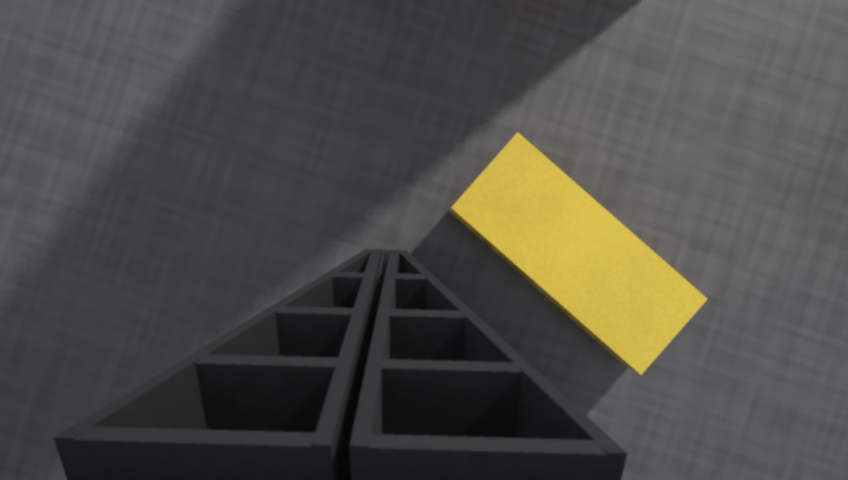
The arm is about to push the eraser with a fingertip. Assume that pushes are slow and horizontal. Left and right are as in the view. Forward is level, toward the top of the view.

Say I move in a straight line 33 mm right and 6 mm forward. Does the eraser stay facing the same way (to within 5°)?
No
